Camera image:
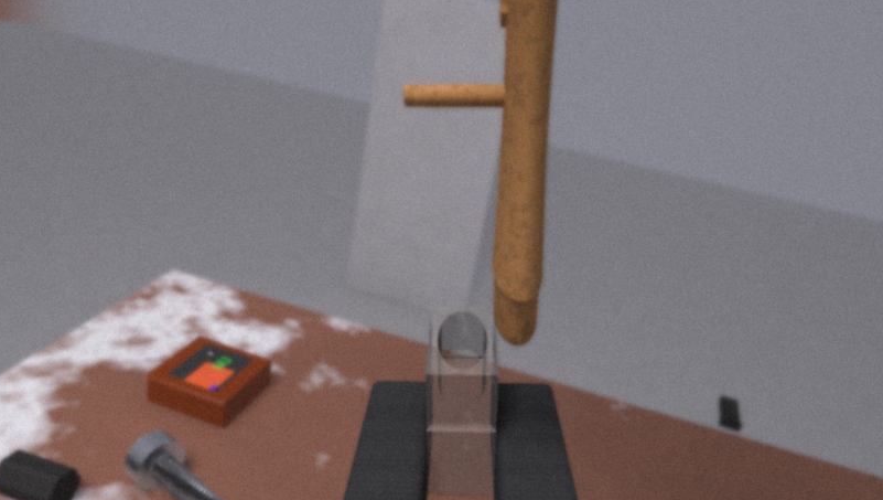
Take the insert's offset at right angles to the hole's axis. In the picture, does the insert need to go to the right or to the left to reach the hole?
It needs to go to the left.
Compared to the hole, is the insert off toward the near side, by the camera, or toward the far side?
Toward the near side, 9 mm.
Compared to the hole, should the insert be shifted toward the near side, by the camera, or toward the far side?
Toward the far side, 9 mm.
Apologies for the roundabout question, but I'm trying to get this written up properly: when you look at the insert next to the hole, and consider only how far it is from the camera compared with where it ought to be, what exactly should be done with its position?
Move it farther from the camera
